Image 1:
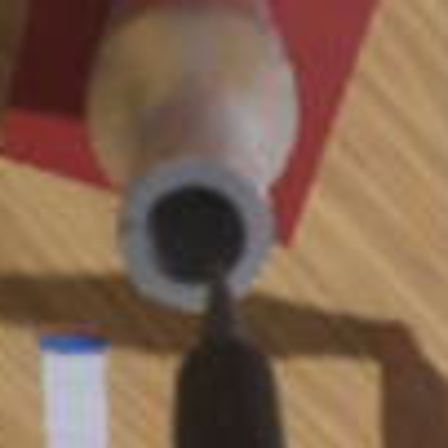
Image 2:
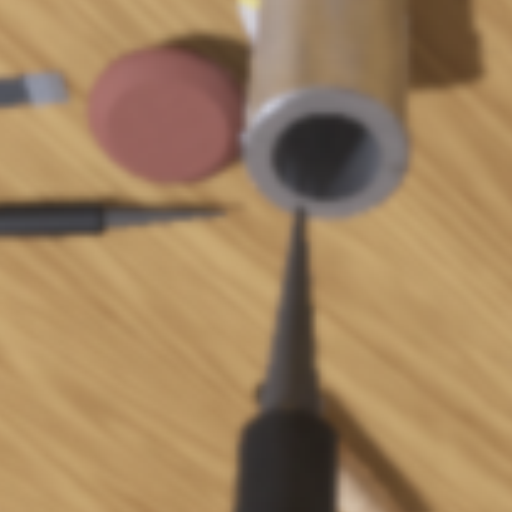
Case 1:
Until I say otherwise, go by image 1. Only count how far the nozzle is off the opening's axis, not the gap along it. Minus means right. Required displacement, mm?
2.8 mm
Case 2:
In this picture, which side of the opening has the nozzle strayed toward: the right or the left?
It has strayed toward the right.
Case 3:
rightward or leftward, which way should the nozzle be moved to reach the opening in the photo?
leftward
